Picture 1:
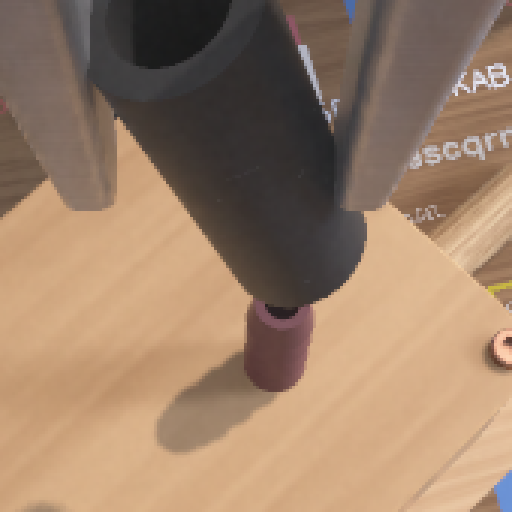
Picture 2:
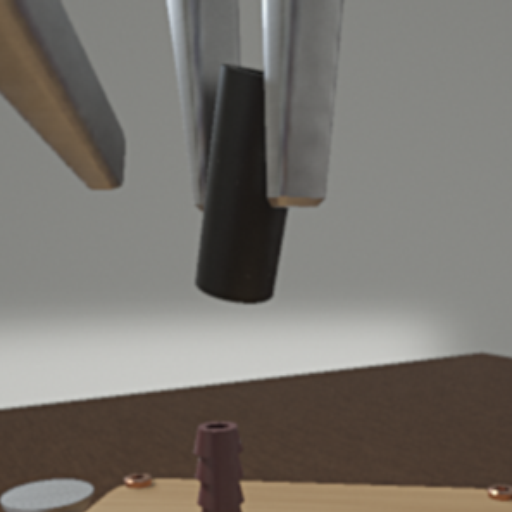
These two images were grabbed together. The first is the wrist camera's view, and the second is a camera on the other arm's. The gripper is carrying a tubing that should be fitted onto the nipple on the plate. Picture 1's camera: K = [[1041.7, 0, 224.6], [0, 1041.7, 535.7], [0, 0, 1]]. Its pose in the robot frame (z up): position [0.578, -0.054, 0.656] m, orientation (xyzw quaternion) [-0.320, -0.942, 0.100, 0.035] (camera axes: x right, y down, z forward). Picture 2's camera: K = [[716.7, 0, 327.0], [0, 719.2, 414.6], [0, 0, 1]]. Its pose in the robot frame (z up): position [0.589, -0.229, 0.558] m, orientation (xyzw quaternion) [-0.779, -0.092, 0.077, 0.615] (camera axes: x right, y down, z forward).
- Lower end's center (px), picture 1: (297, 242)
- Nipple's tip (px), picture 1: (282, 303)
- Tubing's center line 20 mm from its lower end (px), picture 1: (244, 145)
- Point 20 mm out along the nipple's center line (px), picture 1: (292, 231)
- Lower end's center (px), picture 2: (234, 289)
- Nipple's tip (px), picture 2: (217, 426)
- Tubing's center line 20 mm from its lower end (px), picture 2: (249, 187)
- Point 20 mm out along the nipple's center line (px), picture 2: (213, 327)
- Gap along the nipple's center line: 27.0 mm
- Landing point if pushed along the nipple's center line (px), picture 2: (239, 422)
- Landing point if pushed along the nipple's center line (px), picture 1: (283, 338)
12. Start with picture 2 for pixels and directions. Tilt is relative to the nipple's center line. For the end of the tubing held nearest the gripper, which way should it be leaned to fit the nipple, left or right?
left
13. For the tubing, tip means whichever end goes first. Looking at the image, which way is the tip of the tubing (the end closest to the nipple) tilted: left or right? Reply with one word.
left
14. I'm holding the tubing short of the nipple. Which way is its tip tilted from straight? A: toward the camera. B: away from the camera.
B
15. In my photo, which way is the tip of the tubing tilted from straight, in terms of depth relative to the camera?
Away from the camera
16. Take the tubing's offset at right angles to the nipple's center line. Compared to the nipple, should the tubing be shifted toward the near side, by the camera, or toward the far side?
Toward the near side, 2.7 mm.
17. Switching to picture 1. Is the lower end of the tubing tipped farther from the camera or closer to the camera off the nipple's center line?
Farther
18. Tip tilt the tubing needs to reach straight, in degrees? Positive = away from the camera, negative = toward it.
-3°
